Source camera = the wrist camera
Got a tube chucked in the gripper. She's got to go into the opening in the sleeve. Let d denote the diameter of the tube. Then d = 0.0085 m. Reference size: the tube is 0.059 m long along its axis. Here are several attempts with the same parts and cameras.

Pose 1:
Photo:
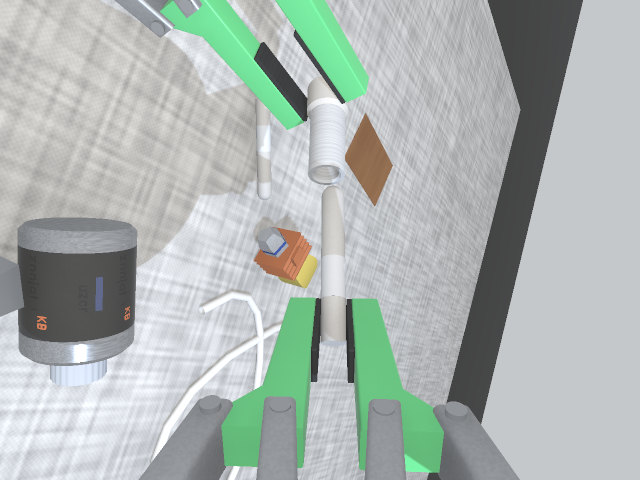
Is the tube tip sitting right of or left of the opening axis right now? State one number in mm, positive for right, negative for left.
2
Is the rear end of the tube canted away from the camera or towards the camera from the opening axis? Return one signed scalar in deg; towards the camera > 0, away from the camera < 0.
0
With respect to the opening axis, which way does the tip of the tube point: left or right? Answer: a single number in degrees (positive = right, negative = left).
-1
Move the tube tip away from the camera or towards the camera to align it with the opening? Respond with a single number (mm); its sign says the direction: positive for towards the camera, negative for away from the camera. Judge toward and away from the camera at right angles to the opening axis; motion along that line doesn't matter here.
8

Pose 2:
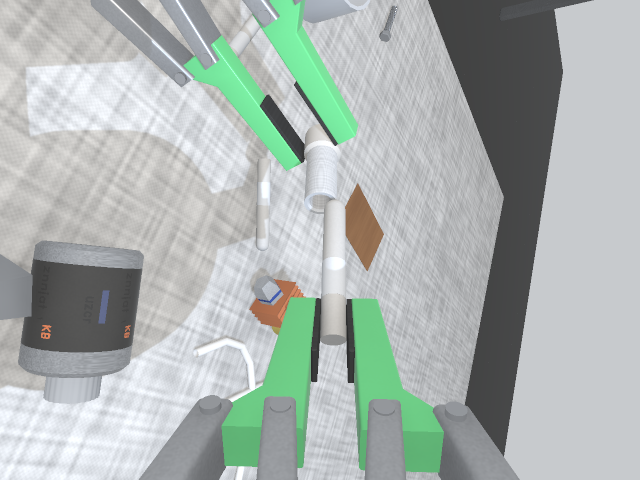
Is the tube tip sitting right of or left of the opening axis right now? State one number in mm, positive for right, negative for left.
6
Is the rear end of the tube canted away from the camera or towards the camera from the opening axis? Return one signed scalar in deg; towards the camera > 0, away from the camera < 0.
0
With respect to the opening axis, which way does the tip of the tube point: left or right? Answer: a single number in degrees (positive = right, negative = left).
0
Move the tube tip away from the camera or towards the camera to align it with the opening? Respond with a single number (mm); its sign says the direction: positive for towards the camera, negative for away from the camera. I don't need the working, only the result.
-2

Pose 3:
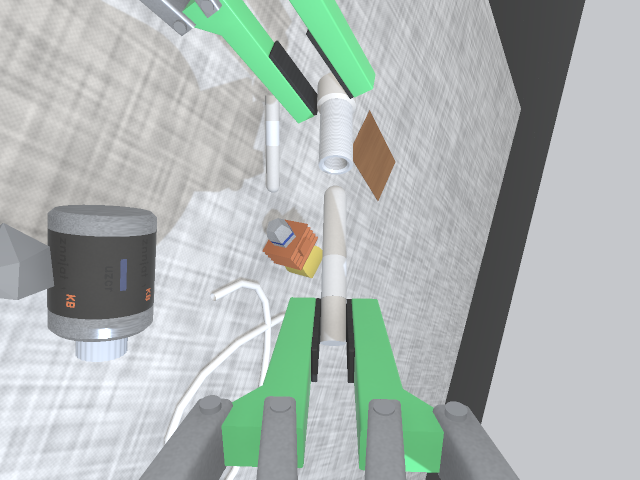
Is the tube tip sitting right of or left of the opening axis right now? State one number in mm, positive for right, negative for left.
0
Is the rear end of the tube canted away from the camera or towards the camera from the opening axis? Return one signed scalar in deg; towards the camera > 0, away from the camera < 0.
0
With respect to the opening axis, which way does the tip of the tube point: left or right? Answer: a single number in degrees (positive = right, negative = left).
0
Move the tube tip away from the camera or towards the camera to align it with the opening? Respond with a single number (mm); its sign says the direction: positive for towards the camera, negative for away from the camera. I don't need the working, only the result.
0

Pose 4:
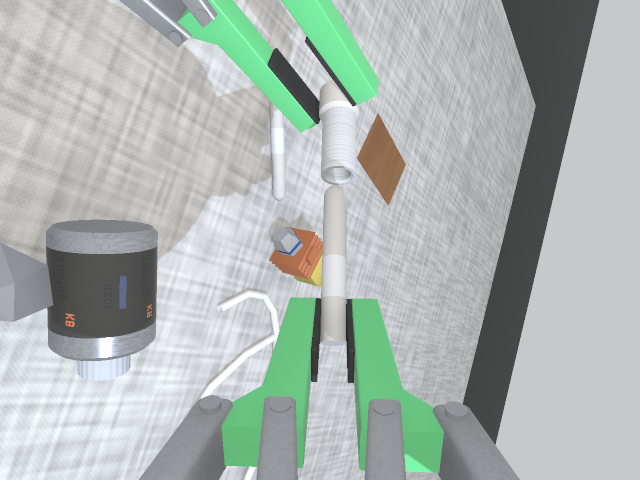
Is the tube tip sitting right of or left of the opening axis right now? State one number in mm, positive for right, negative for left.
-1
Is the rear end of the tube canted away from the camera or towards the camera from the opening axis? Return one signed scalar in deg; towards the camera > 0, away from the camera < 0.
0
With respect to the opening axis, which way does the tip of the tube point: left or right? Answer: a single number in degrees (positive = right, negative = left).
0
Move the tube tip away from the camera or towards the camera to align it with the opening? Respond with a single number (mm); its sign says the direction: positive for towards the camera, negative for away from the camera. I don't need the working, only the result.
4

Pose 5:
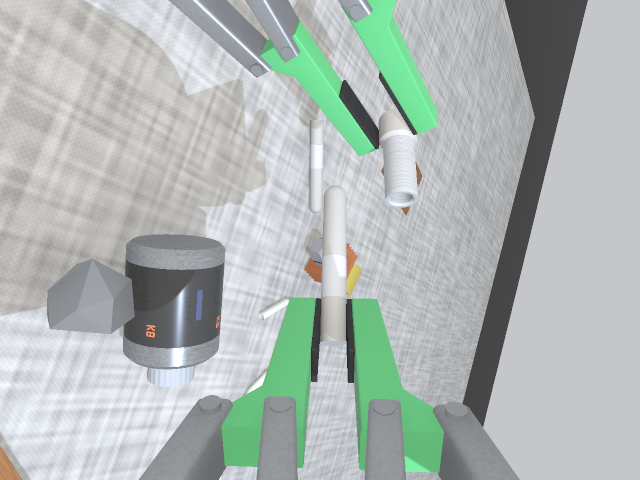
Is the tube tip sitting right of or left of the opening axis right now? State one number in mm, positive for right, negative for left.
-26
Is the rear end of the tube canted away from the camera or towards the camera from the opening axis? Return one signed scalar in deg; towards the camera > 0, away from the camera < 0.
0
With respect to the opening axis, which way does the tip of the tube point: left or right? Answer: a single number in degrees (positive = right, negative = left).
0
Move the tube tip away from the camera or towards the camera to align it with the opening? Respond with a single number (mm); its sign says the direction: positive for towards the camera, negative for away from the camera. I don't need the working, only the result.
-15

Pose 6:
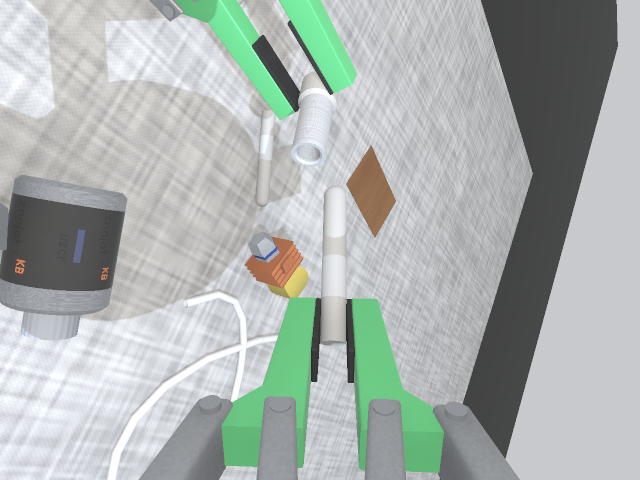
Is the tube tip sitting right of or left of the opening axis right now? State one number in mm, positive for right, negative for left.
12
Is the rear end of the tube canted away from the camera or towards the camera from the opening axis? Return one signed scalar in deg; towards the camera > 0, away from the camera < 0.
-8
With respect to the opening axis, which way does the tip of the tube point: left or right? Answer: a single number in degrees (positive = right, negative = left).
-6
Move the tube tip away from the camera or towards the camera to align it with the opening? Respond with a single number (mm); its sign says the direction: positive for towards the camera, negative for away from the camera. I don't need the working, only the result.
4

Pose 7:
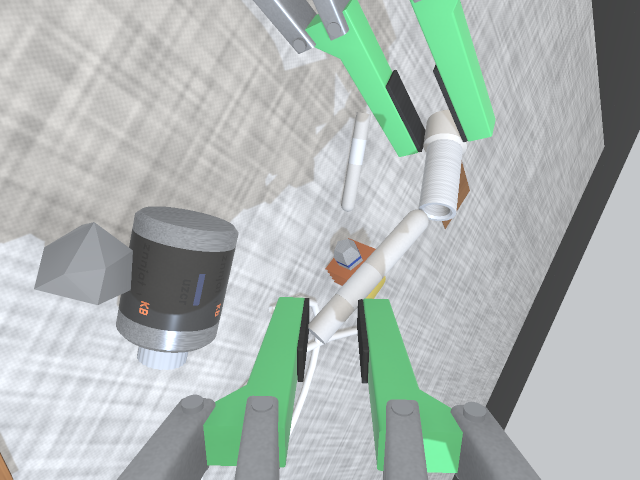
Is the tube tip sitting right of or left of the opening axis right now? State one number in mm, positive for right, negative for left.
-5
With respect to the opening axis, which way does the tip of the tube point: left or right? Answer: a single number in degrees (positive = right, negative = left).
30
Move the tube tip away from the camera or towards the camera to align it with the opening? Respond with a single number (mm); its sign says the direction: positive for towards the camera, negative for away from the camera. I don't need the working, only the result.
1

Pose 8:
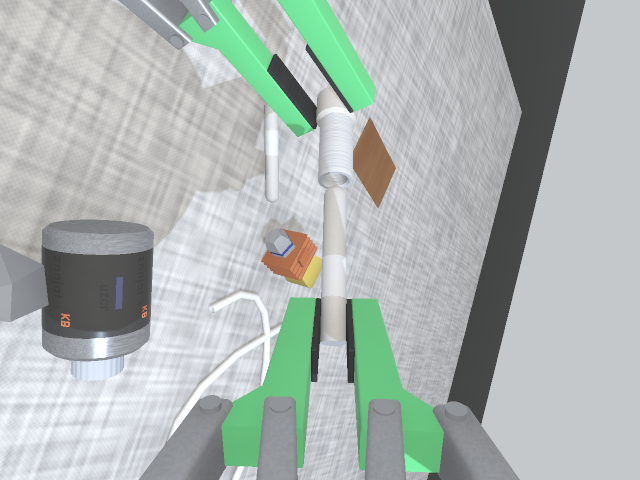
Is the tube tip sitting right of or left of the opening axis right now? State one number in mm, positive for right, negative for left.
0
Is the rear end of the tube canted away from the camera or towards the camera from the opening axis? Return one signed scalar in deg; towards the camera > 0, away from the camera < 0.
0
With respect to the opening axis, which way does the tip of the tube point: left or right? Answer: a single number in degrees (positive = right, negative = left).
0
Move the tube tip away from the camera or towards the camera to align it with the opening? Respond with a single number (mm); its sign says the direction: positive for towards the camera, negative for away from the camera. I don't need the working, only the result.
0
